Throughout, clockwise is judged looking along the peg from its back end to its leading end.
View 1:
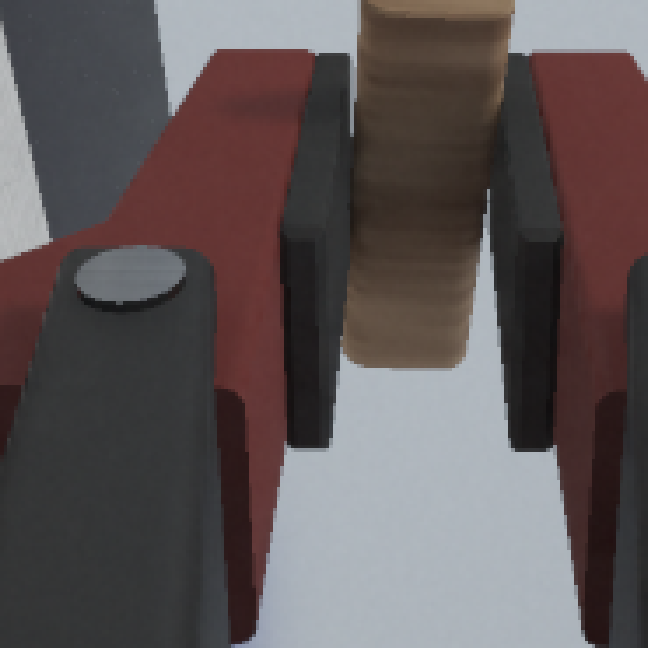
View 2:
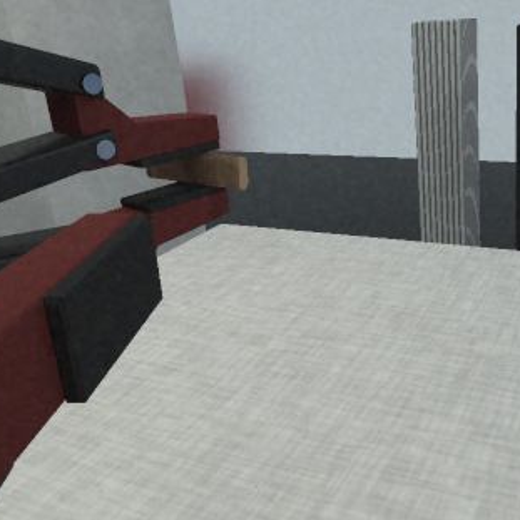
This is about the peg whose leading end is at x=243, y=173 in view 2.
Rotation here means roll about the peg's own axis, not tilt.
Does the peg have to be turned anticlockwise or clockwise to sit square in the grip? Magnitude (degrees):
1° clockwise

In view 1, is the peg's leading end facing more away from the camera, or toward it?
Away
